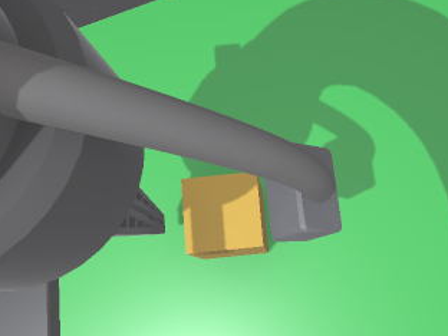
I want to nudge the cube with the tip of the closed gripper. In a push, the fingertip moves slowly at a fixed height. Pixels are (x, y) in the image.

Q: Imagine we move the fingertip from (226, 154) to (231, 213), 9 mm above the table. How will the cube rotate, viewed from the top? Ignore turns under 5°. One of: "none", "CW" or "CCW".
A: none
